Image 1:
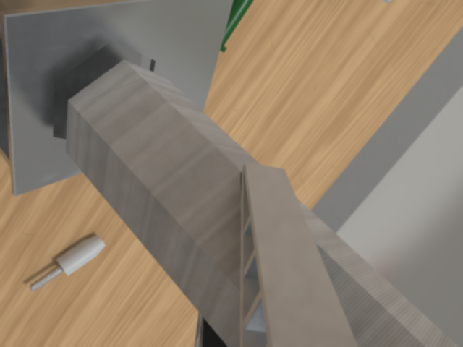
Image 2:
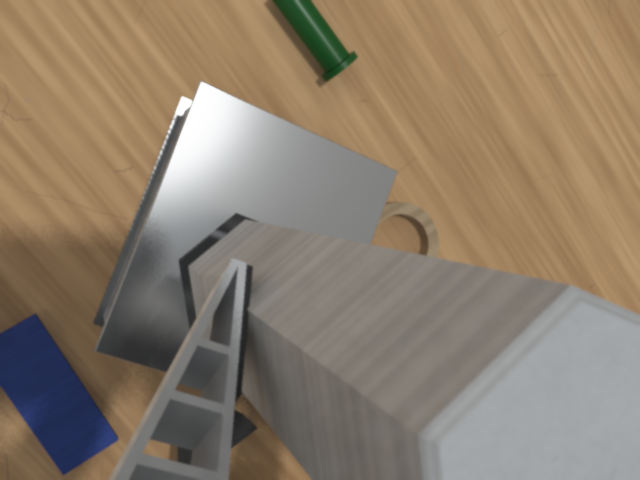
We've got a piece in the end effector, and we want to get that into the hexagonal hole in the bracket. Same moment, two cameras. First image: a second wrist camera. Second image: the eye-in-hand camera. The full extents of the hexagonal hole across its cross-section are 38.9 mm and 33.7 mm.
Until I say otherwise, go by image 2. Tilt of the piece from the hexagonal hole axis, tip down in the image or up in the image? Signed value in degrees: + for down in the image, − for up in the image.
0

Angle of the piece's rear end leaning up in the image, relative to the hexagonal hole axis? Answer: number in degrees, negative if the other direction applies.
0

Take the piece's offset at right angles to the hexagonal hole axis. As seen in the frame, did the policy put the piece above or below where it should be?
Below

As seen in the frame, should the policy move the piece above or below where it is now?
Above

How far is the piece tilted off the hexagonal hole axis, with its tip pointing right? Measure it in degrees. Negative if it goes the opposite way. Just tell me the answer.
-1

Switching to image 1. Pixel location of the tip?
(114, 110)

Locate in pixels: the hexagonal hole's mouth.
(105, 97)

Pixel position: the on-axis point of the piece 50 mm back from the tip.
(220, 222)

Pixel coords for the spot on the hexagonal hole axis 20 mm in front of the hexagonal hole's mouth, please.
(143, 136)

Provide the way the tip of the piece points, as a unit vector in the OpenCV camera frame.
[-0.65, -0.63, 0.42]

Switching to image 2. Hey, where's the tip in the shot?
(254, 289)

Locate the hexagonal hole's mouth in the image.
(246, 284)

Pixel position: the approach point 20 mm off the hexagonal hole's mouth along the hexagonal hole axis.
(265, 296)

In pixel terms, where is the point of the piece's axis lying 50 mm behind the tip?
(318, 326)

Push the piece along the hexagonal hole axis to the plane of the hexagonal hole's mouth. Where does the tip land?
(249, 286)

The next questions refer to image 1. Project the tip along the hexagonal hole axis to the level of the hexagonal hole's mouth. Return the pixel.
(104, 100)

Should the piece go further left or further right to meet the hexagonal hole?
right

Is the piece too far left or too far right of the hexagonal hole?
left
